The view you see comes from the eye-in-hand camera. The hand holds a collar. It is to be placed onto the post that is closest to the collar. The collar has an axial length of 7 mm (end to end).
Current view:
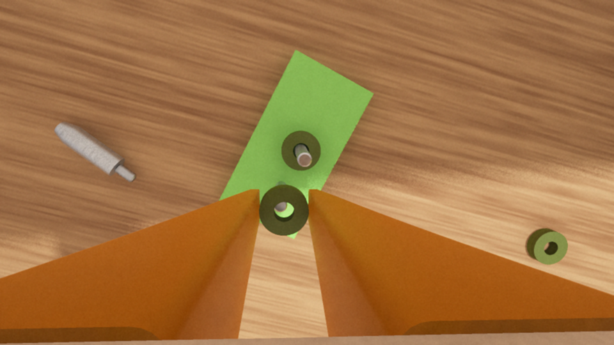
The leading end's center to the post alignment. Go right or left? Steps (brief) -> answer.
Leading end at (284, 207), post at (280, 205)
Gap along the axis ≈ 1.3 mm
Pushed straight on, it lands at (284, 206)
Its miss has a component of 3.8 px right
Scale that way ≈ 2.22 px/mm
Offset = 3.8 / 2.22 = 1.7 mm
Final answer: left

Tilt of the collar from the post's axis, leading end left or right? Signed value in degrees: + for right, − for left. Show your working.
Leading end at (284, 207)
10 mm back along its center line: (284, 214)
If it were straight, that would be at (284, 214)
The difference has a component of 0.1 px right
At about 2.39 px/mm, that's 0.1 / 2.39 = 0.0 mm
Its tail end leans asin(0.0 / 10) = 0° that way
Final answer: 0

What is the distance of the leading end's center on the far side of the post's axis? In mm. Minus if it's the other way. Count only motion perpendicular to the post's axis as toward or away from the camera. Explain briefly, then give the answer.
Leading end at (284, 207), post at (280, 205)
Gap along the axis ≈ 1.3 mm
Pushed straight on, it lands at (284, 206)
Its miss has a component of 1.0 px farther from the camera
Scale that way ≈ 2.15 px/mm
Offset = 1.0 / 2.15 = 0.5 mm
Final answer: 0.5

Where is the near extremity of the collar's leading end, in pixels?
(284, 184)

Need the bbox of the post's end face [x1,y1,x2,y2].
[274, 200, 285, 211]

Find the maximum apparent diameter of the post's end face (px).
11 px

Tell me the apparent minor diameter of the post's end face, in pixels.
11 px

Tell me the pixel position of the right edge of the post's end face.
(285, 205)

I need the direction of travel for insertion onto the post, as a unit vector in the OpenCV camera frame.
[-0.05, -0.17, 0.98]

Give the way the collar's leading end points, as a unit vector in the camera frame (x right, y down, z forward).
[-0.05, -0.18, 0.98]

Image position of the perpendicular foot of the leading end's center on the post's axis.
(280, 206)
